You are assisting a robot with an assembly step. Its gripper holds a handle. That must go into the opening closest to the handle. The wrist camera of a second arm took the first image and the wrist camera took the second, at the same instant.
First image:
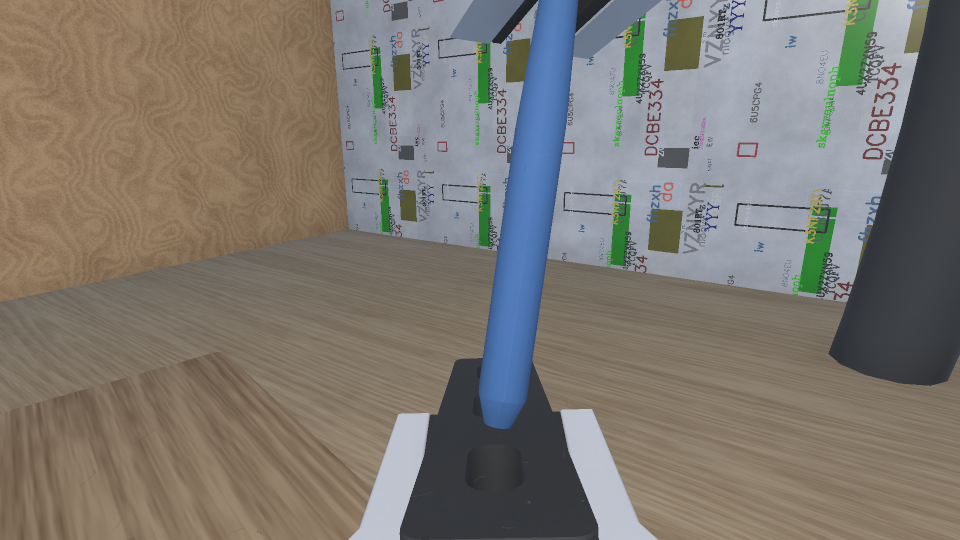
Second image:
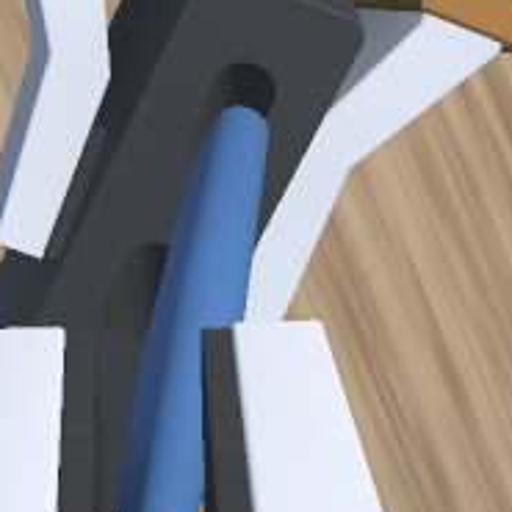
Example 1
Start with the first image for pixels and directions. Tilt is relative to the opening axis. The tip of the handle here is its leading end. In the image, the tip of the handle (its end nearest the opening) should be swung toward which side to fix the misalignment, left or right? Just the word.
right
